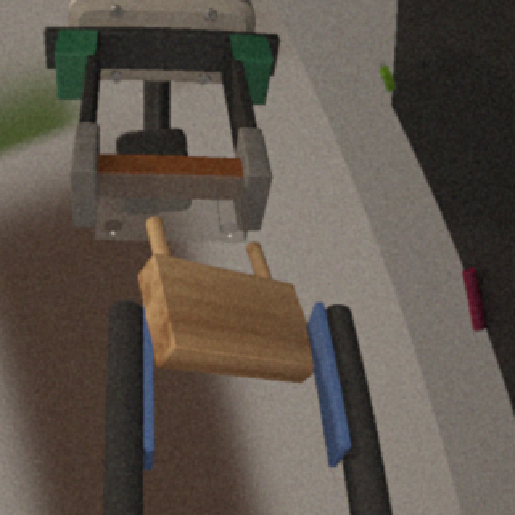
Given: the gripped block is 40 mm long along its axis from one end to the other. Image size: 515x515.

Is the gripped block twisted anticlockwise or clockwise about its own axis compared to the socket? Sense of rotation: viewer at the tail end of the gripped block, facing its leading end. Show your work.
Across its leading end, its midline runs from (146, 219) to (258, 246)
Matched to the socket, that would run from (139, 239) to (268, 227)
So it's rolled about 25° clockwise
=> Clockwise
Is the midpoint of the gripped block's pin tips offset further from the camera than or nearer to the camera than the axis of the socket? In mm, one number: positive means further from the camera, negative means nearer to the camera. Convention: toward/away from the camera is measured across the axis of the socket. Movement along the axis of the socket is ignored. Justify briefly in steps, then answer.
Leading end at (205, 233), socket at (171, 228)
Gap along the axis ≈ 4.1 mm
Pushed straight in, it lands at (204, 222)
Its miss has a component of 3.9 px nearer to the camera
Scale that way ≈ 2.71 px/mm
Offset = 3.9 / 2.71 = 1.4 mm
=> -1.4
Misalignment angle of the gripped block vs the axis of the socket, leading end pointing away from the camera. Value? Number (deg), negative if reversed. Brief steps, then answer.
If it were straight, the gripped block would be seen about 46° from end-on
It's seen about 50° from end-on
Its tail end leans 50 - 46 = 4° further from the camera, so its leading end points nearer to the camera
=> -4
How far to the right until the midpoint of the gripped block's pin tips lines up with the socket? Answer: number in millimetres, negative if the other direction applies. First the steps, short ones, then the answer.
Leading end at (205, 233), socket at (171, 228)
Gap along the axis ≈ 4.1 mm
Pushed straight in, it lands at (204, 222)
Its miss has a component of 32.9 px to the right
Scale that way ≈ 3.85 px/mm
Offset = 32.9 / 3.85 = 8.5 mm
=> -8.5
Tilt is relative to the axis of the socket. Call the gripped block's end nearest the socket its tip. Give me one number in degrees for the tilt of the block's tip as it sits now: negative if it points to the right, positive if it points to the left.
+9°
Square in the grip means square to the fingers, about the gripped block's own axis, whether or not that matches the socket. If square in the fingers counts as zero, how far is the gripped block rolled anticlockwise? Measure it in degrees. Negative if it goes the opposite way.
-26
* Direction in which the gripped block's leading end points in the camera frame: [-0.16, -0.81, 0.56]
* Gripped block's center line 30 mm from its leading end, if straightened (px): (214, 329)
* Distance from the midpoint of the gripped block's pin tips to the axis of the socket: 8.7 mm
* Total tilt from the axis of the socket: 10 deg
